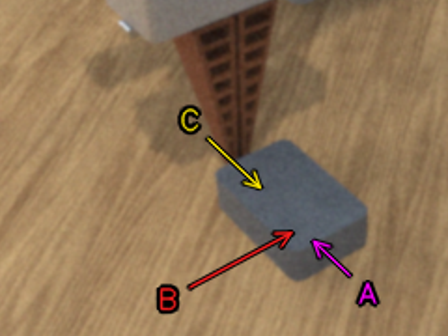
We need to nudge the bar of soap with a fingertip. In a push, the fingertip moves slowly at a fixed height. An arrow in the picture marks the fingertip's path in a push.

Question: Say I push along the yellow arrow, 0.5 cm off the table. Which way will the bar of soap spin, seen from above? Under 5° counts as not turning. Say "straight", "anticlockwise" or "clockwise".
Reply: straight
